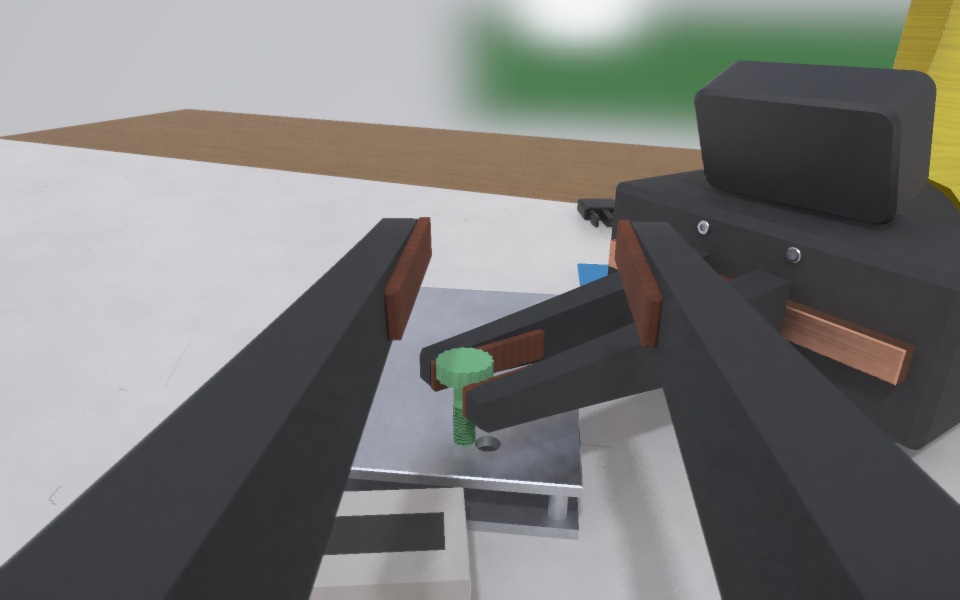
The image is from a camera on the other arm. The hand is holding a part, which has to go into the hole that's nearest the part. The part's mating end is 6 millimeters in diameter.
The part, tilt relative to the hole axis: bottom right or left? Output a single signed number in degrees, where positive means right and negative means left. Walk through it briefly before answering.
Bottom at (464, 440)
20 mm back along its center line: (464, 373)
If it were straight, that would be at (465, 374)
The difference has a component of 0.3 px left
At about 3.97 px/mm, that's 0.3 / 3.97 = 0.1 mm
Its rear end leans asin(0.1 / 20) = 0° that way
So: 0
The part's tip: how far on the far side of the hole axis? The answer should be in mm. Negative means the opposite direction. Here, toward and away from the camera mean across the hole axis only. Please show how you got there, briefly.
Bottom at (464, 440), hole at (487, 443)
Gap along the axis ≈ 3.4 mm
Pushed straight in, it lands at (464, 451)
Its miss has a component of 8.3 px closer to the camera
Scale that way ≈ 2.23 px/mm
Offset = 8.3 / 2.23 = 3.7 mm
So: -3.7
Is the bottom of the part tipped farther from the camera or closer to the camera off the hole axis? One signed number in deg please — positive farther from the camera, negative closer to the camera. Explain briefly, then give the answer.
If it were straight, the part would be seen about 55° from end-on
It's seen about 56° from end-on
Its rear end leans 56 - 55 = 1° farther from the camera, so its bottom points closer to the camera
So: -1
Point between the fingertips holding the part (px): (447, 389)
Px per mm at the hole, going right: 3.7
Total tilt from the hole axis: 2°
